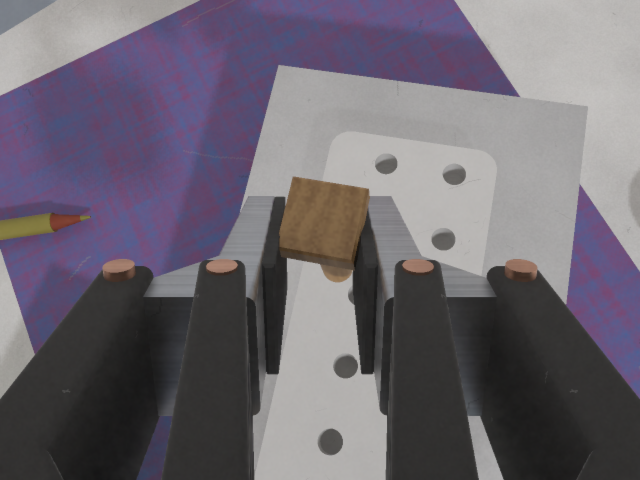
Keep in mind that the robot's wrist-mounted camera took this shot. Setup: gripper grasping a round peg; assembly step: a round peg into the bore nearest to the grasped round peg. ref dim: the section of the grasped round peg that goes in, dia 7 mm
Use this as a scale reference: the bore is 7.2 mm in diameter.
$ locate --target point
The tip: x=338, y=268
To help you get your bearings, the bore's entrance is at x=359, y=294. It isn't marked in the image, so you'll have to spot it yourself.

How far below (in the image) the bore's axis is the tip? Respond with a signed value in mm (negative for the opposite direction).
3.3
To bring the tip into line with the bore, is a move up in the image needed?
yes
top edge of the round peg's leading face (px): x=337, y=256
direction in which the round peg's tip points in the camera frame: [0.10, 0.29, 0.95]
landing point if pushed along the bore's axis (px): x=349, y=305
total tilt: 0°
